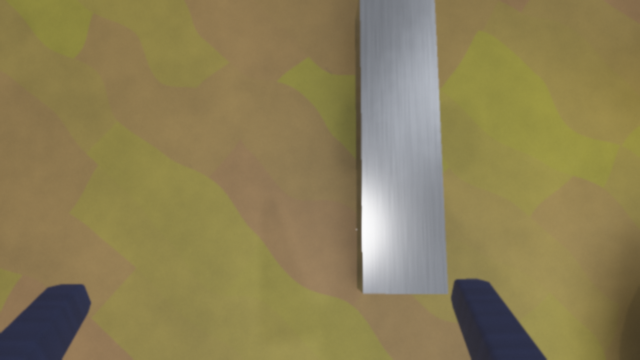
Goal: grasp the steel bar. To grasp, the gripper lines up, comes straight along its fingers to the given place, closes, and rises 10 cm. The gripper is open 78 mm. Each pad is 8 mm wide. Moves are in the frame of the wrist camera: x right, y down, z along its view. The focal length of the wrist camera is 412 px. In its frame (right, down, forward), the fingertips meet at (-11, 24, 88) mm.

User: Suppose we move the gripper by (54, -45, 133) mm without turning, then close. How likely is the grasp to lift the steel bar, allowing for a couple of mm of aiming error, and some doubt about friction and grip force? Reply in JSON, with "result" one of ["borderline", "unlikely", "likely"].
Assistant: {"result": "borderline"}
